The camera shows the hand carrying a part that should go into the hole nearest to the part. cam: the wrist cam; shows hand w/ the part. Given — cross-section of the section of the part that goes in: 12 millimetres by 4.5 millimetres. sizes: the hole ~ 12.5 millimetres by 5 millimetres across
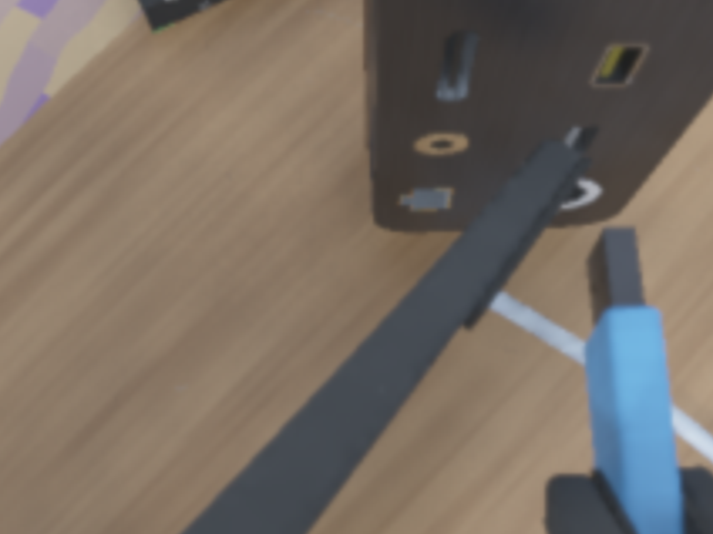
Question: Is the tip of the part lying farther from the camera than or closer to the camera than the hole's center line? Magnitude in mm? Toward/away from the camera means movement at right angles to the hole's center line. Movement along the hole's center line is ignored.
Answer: 1.2 mm farther
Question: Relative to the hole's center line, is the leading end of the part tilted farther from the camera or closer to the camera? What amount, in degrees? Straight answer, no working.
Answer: 8 degrees farther
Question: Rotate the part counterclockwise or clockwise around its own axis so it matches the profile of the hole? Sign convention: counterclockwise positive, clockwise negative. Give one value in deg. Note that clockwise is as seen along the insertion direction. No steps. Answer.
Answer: 0
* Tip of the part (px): (609, 243)
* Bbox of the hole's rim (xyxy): [592, 46, 645, 83]
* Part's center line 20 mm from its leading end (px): (625, 385)
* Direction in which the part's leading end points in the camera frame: [-0.03, -0.95, 0.32]
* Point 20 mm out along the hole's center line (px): (635, 199)
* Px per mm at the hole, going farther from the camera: 2.9
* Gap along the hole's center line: 25.5 mm
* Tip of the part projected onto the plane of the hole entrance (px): (589, 72)
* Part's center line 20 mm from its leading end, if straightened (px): (622, 389)
